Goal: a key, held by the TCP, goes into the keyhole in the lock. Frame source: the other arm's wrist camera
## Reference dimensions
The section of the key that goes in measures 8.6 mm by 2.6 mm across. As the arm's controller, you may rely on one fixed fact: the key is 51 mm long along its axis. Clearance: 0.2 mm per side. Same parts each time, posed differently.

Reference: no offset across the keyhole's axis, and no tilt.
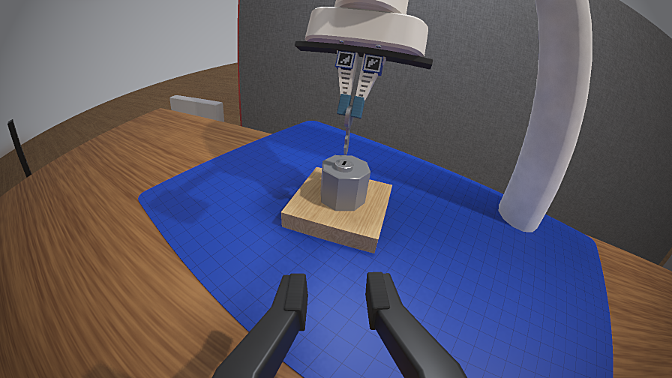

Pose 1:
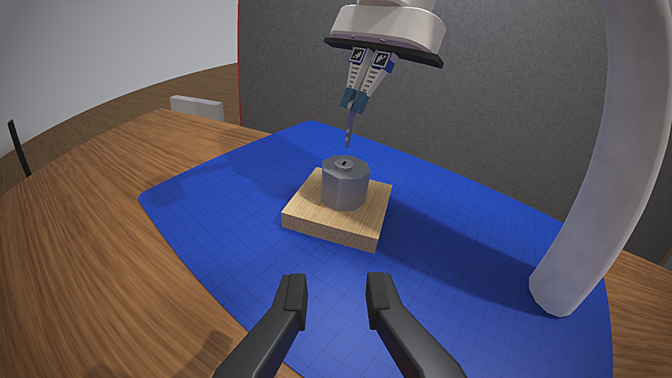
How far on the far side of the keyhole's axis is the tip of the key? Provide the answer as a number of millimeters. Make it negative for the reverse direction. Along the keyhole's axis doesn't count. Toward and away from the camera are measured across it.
4

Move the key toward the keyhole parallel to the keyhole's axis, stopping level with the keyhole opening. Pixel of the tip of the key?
(345, 161)
